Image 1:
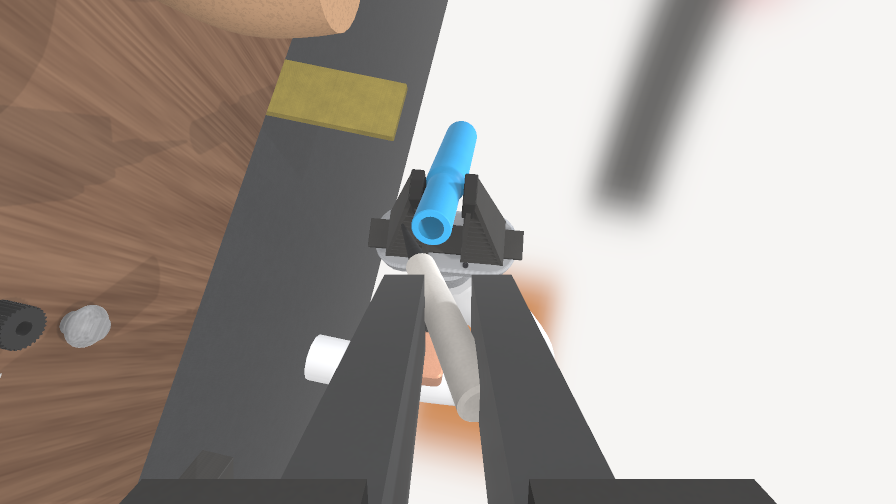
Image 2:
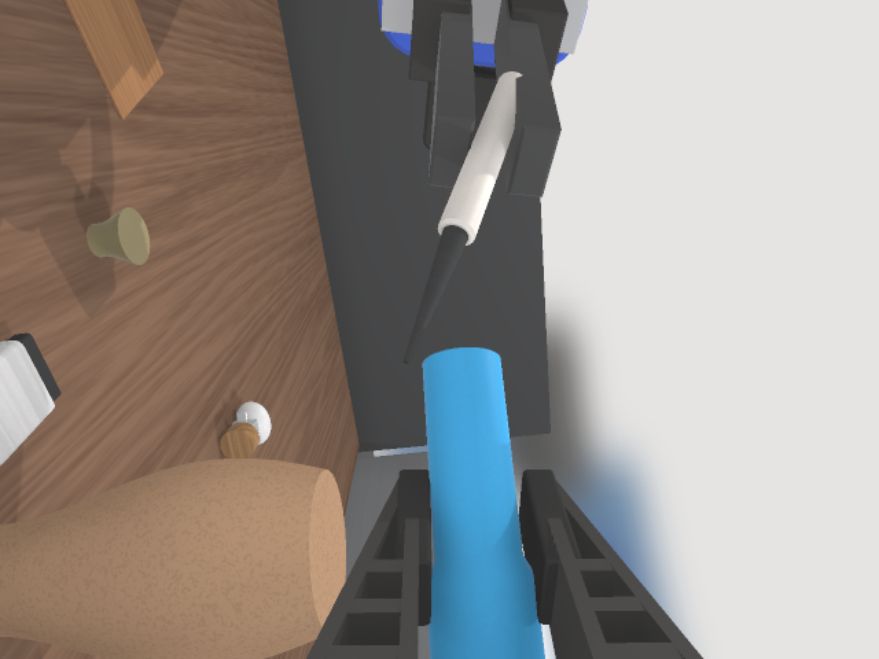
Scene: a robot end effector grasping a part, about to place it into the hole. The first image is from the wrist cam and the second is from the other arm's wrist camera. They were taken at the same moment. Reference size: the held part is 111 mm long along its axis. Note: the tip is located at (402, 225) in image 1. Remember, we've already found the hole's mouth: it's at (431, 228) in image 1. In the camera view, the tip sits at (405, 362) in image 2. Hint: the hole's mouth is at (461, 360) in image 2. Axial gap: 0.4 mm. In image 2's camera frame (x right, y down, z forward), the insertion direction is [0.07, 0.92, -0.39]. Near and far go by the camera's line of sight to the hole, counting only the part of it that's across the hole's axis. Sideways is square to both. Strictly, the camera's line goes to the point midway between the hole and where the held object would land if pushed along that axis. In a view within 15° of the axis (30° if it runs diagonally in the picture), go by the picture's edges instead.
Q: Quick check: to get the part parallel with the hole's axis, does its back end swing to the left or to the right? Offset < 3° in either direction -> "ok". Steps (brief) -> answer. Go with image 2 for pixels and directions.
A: Tip at (405, 362)
50 mm back along its center line: (463, 212)
If it were straight, that would be at (397, 185)
The difference has a component of 65.0 px to the right
At about 3.67 px/mm, that's 65.0 / 3.67 = 17.7 mm
Its back end leans asin(17.7 / 50) = 21° that way, so its tip points to the left
Final answer: Left
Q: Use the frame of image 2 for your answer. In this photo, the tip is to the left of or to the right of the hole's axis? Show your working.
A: Tip at (405, 362), hole at (461, 360)
Gap along the axis ≈ 0.4 mm
Pushed straight in, it lands at (406, 363)
Its miss has a component of 55.3 px to the left
Scale that way ≈ 4.27 px/mm
Offset = 55.3 / 4.27 = 13.0 mm
Final answer: Left
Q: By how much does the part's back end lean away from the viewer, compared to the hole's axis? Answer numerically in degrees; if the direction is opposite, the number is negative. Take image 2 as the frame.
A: 11
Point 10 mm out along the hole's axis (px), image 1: (427, 239)
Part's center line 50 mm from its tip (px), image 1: (424, 276)
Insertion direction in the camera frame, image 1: [0.13, -0.54, 0.83]
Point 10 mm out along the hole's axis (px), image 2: (457, 321)
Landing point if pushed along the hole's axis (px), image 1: (402, 224)
